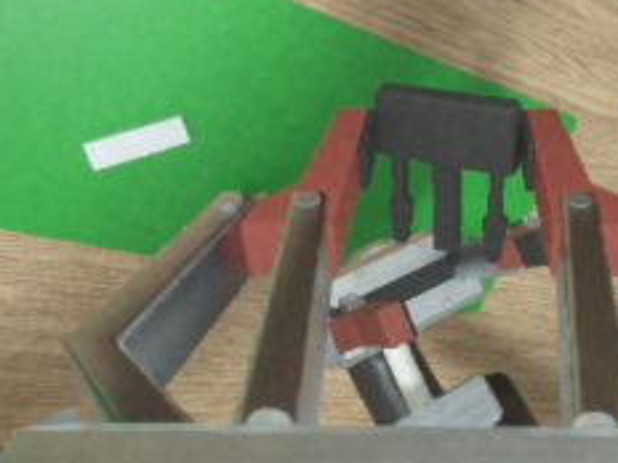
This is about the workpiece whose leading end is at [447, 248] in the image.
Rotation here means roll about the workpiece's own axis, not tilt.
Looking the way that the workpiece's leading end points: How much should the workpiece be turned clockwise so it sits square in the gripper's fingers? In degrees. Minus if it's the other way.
-18
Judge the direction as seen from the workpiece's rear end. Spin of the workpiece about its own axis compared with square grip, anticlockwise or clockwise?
Clockwise
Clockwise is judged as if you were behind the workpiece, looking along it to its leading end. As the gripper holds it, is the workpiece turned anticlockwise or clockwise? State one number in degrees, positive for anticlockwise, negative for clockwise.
-18
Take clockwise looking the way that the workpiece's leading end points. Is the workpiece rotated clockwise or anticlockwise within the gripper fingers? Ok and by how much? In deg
Clockwise, 18°
